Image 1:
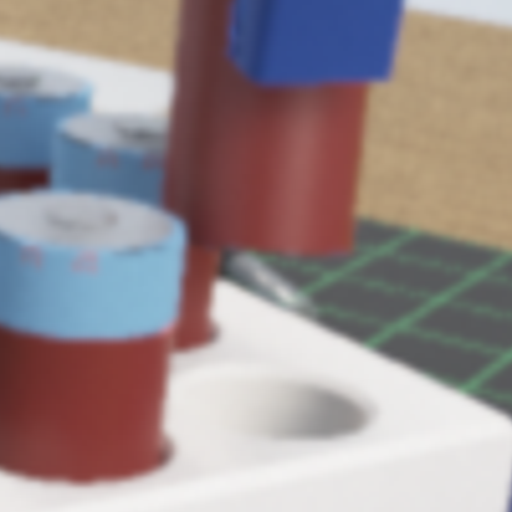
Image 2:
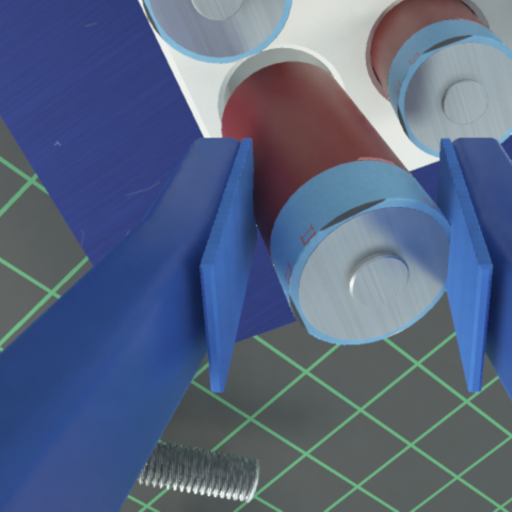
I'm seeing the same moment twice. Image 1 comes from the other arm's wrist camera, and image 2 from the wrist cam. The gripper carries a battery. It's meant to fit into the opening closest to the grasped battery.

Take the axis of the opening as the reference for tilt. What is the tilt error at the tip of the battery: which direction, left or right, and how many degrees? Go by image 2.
Left, 12°
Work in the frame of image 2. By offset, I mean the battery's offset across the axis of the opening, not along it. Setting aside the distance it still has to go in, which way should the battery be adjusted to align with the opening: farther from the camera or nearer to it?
Farther
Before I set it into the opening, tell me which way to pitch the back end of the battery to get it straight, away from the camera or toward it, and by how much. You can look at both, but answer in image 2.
Toward the camera by 5°
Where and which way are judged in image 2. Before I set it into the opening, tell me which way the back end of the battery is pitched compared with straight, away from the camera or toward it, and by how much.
Away from the camera by 5°
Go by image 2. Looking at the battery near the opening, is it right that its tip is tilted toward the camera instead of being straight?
Yes
